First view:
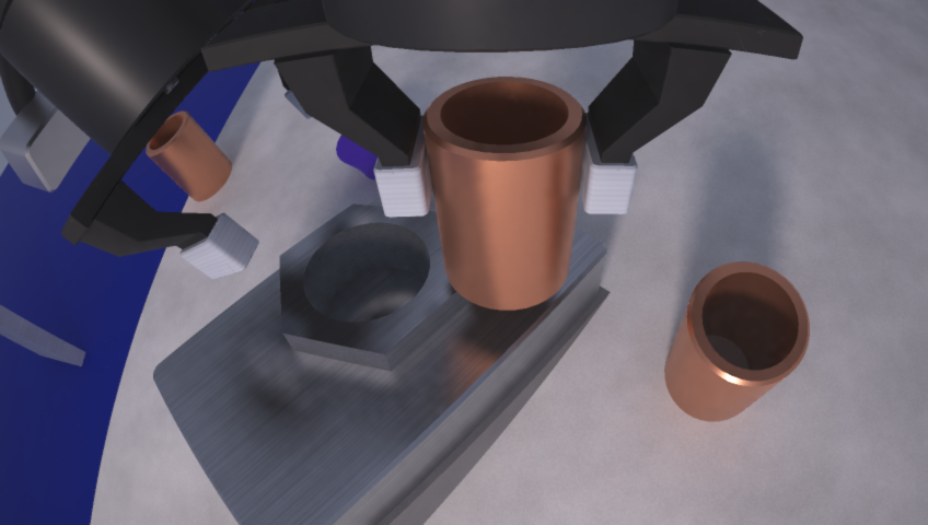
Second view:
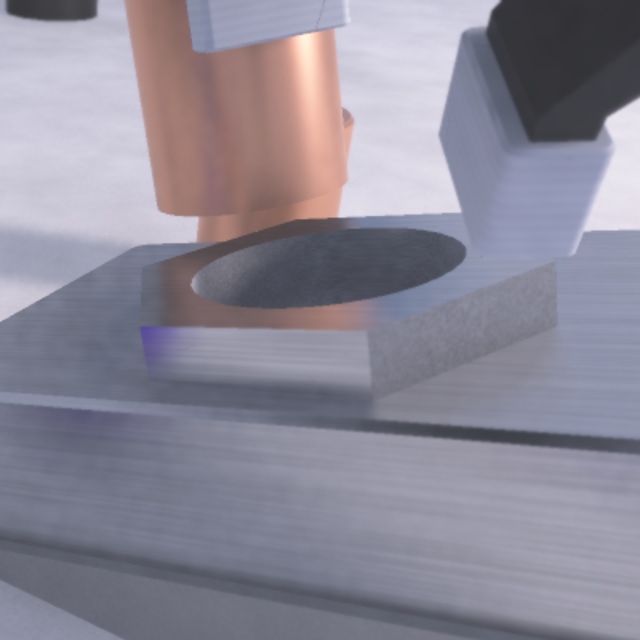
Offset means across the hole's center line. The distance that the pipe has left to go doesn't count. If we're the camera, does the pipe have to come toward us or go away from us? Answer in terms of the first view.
away from us
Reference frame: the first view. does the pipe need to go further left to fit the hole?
yes
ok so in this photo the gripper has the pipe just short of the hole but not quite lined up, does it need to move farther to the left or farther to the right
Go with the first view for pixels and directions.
farther to the left
